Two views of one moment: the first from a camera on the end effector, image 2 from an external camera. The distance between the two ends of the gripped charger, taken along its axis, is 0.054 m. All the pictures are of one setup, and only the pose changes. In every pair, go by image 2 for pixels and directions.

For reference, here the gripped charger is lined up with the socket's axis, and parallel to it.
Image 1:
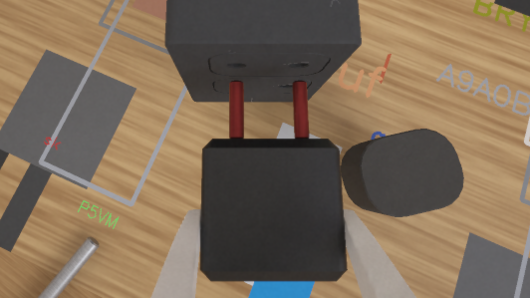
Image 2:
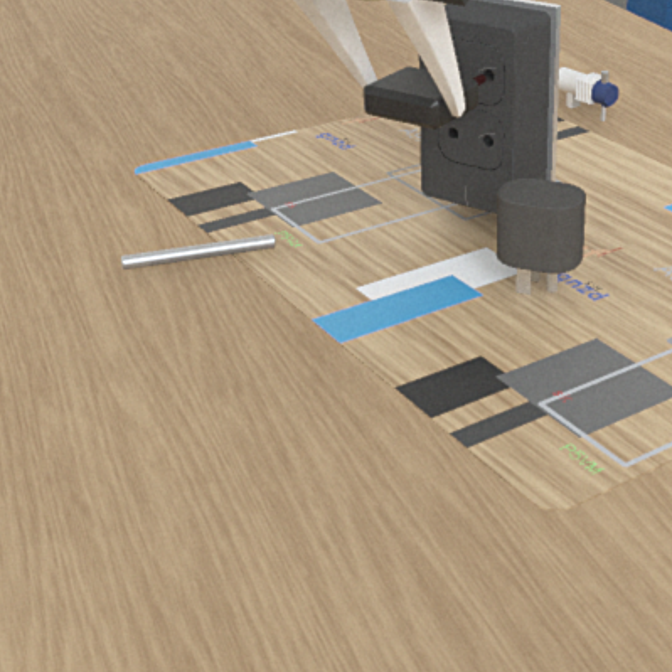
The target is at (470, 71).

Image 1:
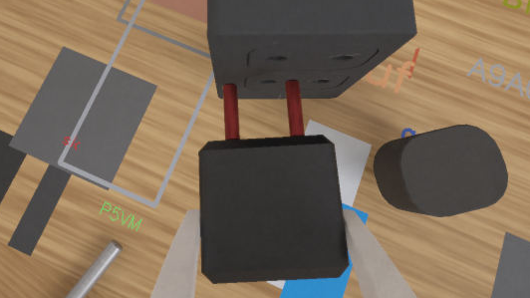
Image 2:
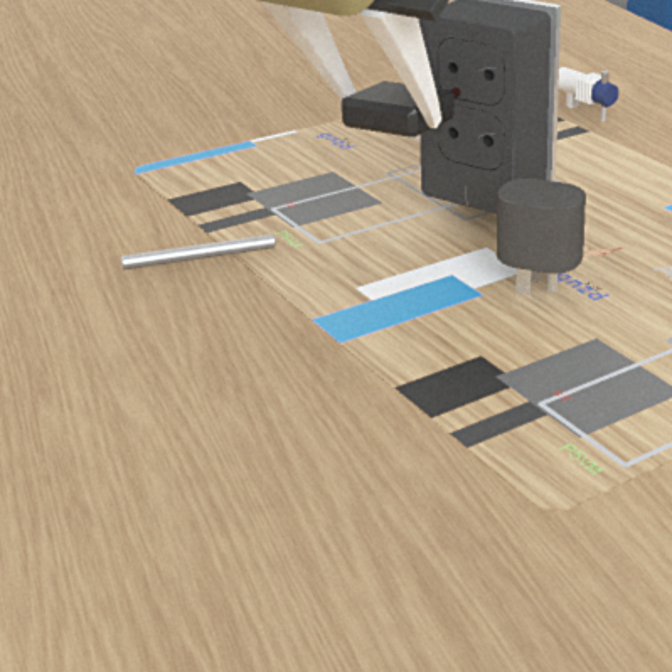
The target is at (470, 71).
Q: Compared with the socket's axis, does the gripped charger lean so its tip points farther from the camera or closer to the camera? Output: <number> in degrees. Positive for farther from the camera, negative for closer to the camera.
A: 3.6
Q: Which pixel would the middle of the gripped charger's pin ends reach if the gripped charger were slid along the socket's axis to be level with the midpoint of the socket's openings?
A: (445, 86)

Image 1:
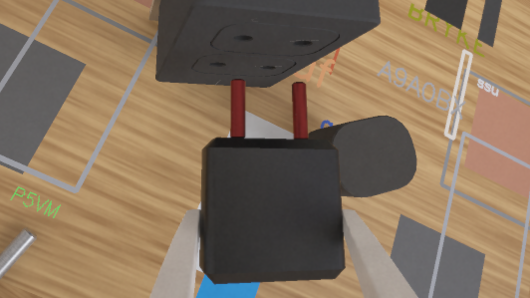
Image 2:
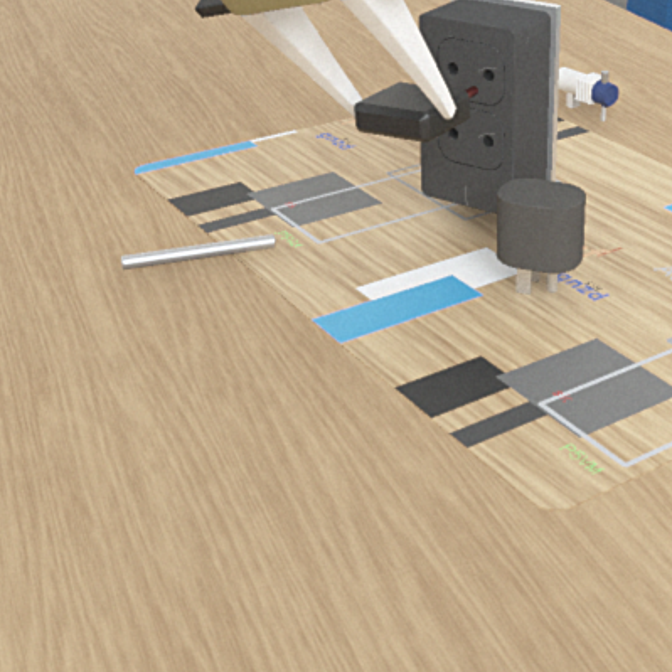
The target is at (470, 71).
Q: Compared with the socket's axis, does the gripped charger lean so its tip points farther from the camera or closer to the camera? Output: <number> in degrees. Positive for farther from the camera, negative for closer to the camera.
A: -0.5
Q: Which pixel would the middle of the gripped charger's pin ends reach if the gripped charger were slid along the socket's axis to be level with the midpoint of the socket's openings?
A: (470, 80)

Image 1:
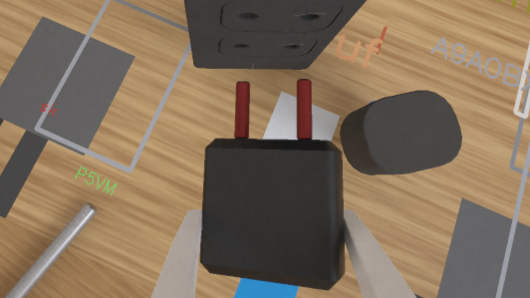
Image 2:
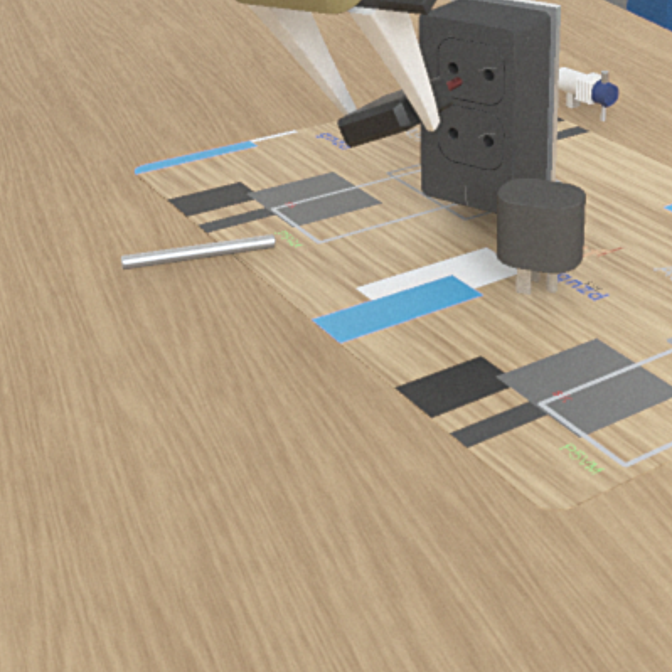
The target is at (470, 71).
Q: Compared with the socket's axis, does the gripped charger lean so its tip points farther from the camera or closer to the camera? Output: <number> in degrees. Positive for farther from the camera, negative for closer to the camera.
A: -2.9
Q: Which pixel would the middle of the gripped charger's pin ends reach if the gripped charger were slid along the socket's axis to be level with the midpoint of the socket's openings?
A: (466, 74)

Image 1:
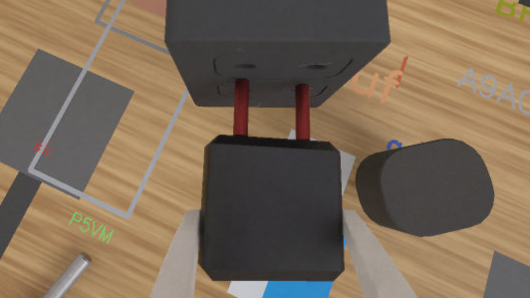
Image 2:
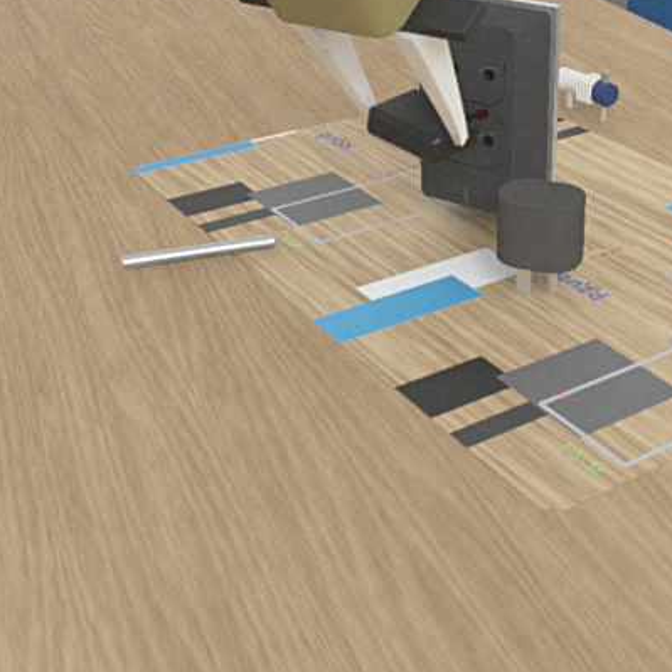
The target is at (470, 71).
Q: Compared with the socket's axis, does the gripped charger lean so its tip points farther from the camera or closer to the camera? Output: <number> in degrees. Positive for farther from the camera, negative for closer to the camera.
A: -0.7
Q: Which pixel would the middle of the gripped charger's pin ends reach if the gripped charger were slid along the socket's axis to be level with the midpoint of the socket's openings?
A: (469, 104)

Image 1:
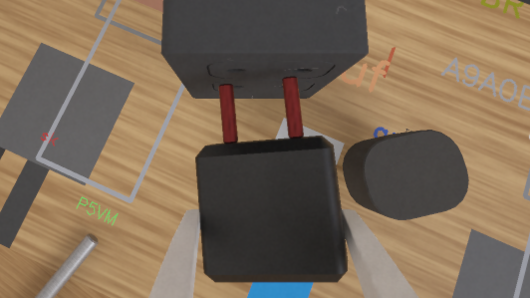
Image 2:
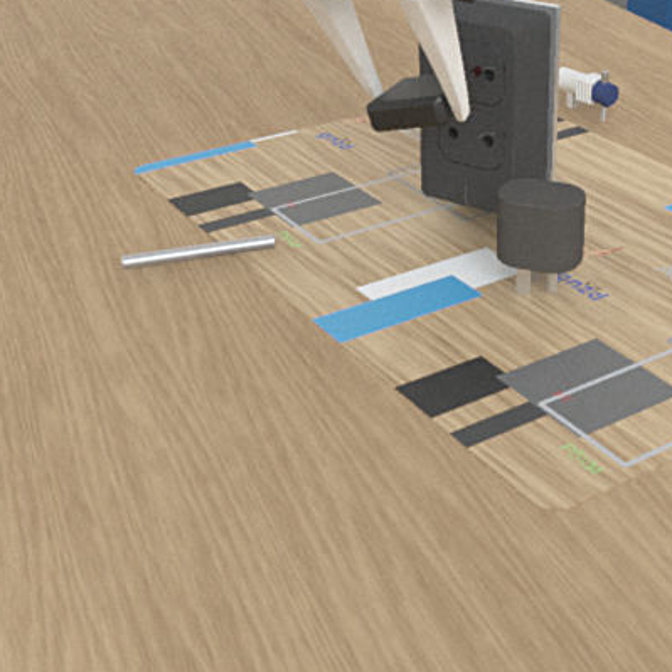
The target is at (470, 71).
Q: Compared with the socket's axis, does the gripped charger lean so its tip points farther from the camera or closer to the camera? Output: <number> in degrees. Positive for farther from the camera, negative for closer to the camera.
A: 2.3
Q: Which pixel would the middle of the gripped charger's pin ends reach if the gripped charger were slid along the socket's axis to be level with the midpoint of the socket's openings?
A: (463, 70)
